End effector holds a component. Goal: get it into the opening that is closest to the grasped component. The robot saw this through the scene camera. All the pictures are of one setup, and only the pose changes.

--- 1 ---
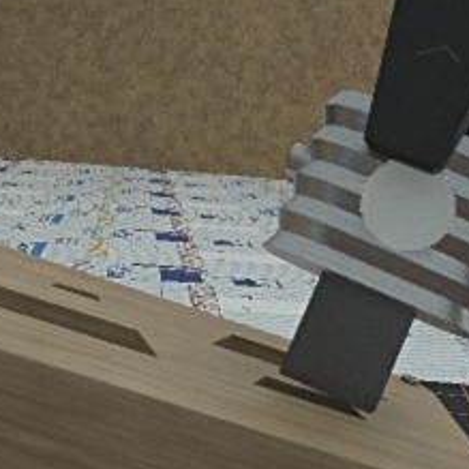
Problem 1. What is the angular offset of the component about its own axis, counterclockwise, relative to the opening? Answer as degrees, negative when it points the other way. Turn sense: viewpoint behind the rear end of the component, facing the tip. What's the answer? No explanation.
-10
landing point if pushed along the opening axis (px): (322, 400)

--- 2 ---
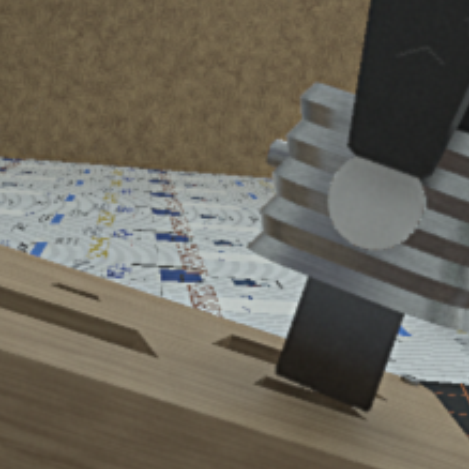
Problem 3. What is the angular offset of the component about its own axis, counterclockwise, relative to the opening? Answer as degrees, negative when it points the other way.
-22
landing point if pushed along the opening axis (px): (322, 403)

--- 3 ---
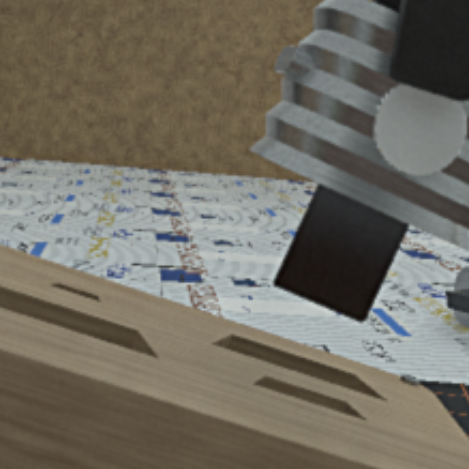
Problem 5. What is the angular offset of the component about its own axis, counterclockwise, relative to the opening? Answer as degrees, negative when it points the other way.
8
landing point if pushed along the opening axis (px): (282, 387)

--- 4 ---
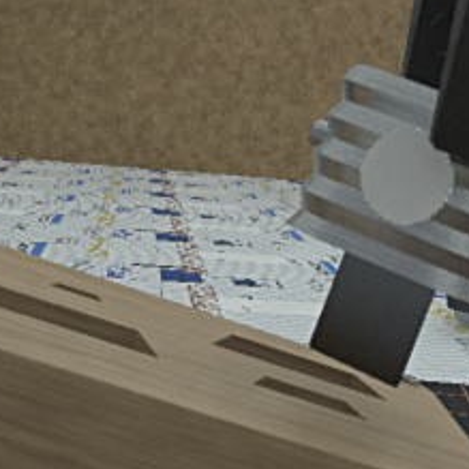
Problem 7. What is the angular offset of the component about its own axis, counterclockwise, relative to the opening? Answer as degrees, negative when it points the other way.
-29
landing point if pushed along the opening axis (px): (345, 407)

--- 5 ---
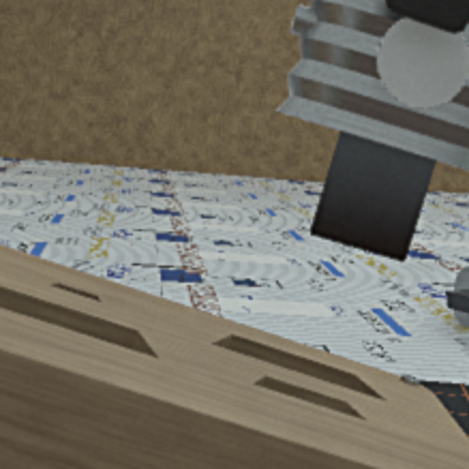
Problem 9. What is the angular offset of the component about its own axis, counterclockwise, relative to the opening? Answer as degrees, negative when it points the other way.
-1
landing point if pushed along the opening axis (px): (305, 386)
